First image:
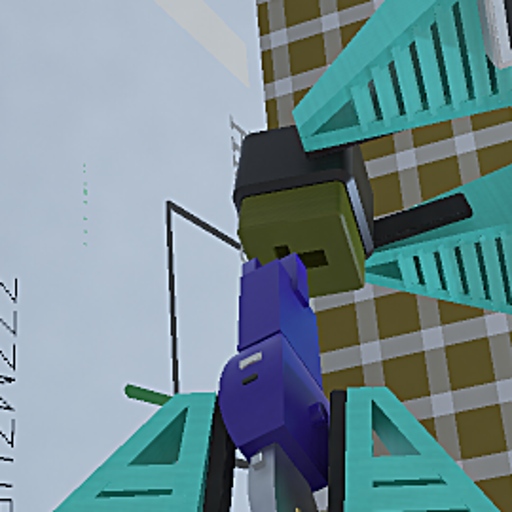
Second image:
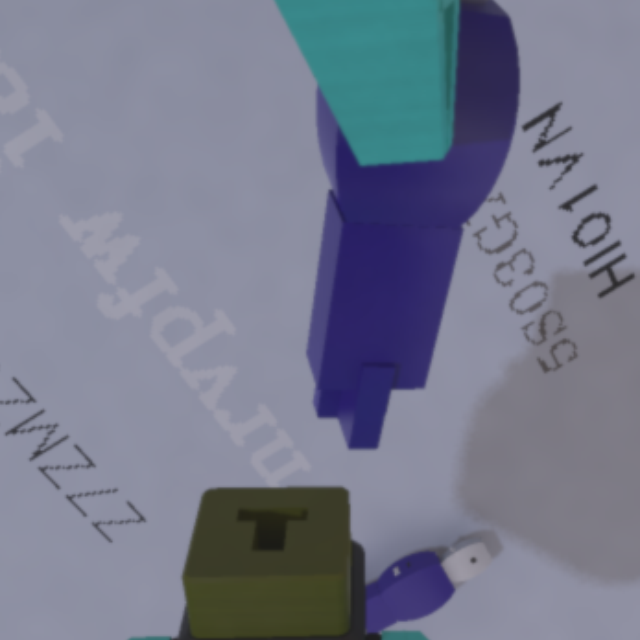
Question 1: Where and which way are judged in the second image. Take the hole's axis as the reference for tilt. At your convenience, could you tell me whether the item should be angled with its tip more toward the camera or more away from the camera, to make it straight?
Toward
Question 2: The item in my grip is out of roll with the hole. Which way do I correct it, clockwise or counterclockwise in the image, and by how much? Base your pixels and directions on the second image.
Clockwise, by 14°.
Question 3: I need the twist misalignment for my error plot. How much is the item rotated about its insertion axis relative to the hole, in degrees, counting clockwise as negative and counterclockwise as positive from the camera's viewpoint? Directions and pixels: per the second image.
14°
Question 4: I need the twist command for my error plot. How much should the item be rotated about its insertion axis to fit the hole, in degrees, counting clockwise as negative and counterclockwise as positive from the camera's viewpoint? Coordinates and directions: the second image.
-14°
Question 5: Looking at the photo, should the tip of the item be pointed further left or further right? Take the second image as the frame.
It should be pointed further right.
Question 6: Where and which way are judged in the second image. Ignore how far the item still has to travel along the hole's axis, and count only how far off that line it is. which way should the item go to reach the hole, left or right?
left
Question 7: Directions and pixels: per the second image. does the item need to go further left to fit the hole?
yes
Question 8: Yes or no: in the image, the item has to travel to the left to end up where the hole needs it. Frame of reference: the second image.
Yes
